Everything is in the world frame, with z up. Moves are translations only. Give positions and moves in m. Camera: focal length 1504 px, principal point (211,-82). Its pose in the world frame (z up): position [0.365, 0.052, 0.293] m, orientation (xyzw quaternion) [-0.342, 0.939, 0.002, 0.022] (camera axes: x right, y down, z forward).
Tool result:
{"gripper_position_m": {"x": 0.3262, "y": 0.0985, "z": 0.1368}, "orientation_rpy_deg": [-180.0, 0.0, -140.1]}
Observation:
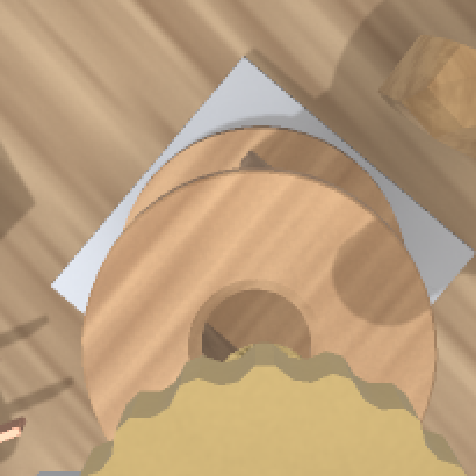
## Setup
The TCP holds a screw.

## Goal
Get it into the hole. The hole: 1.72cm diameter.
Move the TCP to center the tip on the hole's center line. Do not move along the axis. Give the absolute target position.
{"x": 0.3281, "y": 0.0987, "z": 0.1368}

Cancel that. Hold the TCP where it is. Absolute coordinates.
{"x": 0.3262, "y": 0.0985, "z": 0.1368}
